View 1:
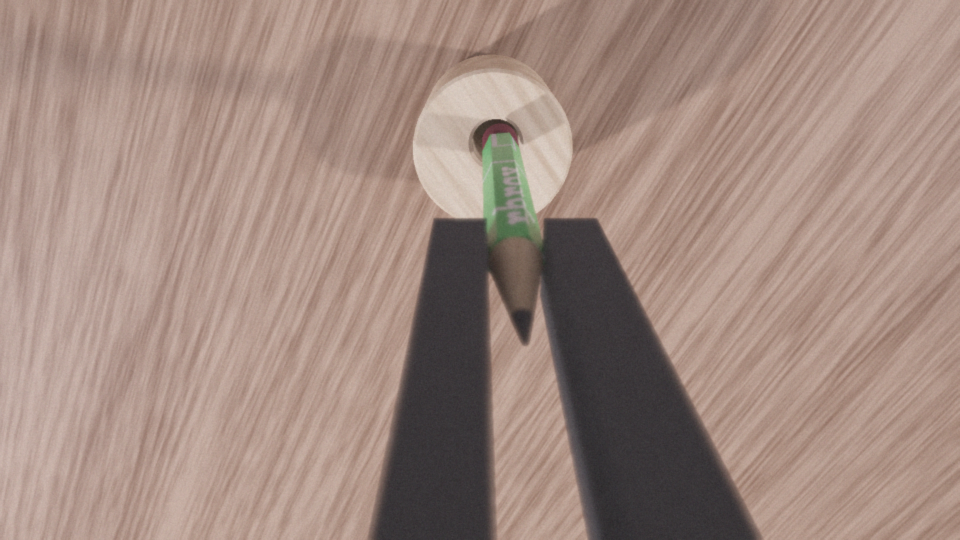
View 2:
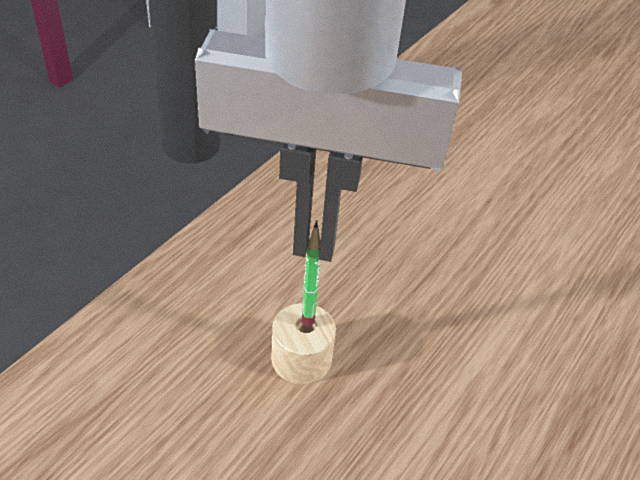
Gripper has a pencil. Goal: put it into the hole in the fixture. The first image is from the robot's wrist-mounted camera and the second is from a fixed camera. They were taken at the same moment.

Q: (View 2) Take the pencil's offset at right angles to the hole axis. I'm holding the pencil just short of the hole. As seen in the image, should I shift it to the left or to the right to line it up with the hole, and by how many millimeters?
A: To the left, 1 mm
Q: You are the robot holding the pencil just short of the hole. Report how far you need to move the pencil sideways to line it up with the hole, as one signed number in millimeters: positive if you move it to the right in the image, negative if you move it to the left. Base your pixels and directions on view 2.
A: -1 mm
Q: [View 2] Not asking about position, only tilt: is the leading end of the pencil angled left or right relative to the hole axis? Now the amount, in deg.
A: 0°
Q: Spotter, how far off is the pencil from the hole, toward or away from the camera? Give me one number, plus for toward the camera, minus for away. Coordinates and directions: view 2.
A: -1 mm
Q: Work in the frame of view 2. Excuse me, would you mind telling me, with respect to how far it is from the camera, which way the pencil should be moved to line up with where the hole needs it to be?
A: Nearer the camera
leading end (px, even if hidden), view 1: [499, 140]
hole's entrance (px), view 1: [495, 143]
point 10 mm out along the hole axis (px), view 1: [496, 152]
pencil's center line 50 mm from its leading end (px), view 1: [506, 192]
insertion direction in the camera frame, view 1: [0.00, -0.43, 0.90]
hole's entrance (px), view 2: [306, 324]
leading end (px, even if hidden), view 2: [308, 321]
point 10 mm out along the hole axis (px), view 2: [306, 316]
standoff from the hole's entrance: 2 mm
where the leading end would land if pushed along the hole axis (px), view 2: [307, 323]
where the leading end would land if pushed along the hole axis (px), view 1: [499, 138]
